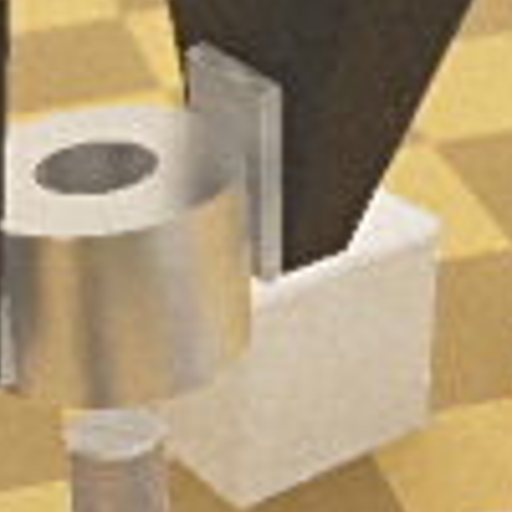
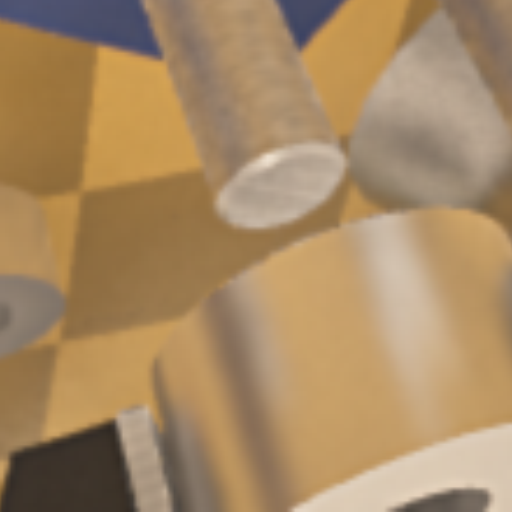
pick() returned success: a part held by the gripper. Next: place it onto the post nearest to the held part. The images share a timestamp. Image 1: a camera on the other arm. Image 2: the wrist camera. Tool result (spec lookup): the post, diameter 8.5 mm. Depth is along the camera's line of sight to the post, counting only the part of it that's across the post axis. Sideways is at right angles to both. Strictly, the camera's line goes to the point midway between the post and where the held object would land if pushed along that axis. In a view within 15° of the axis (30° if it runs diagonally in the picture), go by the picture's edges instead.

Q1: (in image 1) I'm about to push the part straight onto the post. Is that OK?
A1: Not yet. Swing the part's tail end 2.1° toward the camera, pivoting on its leading end. Move the part 0.7 mm left and 1.3 mm away from the camera. Then slide it straight on.
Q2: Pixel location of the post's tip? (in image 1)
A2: [113, 425]
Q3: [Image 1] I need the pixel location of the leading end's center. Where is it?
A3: [114, 337]
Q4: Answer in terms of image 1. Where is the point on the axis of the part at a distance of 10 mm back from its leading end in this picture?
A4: [101, 224]
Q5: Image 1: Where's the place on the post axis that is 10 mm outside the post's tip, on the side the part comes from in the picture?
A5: [104, 324]
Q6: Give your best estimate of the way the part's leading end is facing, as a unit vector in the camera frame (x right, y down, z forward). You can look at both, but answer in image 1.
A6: [0.12, 0.78, 0.61]
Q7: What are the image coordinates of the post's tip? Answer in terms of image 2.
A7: [284, 192]
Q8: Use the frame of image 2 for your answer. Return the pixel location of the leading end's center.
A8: [334, 324]
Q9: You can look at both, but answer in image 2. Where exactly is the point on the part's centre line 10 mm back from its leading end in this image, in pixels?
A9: [383, 462]
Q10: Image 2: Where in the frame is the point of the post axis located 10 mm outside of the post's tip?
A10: [333, 321]
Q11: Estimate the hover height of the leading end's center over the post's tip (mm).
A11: 9.5 mm
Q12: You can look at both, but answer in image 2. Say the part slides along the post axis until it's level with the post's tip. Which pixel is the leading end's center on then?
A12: [288, 203]
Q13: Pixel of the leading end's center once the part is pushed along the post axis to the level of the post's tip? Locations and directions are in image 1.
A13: [122, 433]
